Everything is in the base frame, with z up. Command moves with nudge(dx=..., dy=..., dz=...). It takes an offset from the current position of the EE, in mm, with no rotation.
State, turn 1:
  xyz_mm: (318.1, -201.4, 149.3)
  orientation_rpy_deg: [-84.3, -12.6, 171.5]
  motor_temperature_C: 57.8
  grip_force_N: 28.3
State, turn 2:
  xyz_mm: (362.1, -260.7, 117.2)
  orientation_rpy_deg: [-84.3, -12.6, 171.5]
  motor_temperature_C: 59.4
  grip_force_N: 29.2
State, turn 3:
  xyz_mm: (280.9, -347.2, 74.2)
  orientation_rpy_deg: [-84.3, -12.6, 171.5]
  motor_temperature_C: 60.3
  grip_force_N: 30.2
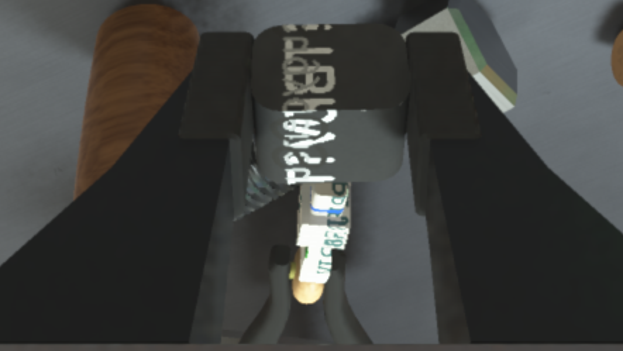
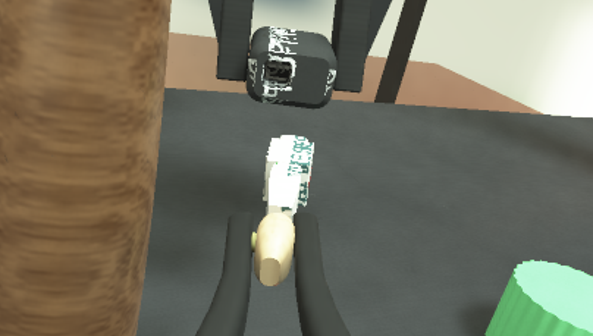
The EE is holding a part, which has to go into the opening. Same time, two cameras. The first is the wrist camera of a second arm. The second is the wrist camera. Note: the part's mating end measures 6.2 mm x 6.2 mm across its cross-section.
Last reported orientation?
[-84.3, -12.6, 171.5]
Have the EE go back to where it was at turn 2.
nudge(dx=81.2, dy=86.5, dz=43.0)
